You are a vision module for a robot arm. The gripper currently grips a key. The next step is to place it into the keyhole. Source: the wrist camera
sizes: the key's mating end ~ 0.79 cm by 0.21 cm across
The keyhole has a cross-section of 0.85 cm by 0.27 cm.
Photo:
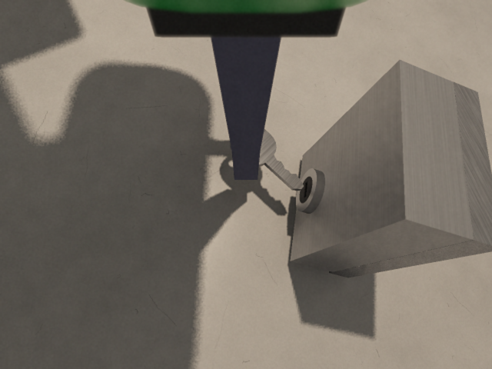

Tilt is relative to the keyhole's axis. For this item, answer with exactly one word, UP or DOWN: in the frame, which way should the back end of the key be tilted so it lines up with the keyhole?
DOWN
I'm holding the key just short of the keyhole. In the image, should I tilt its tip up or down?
Up
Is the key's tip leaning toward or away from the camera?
It's leaning toward the camera.
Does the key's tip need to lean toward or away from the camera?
It needs to lean away from the camera.
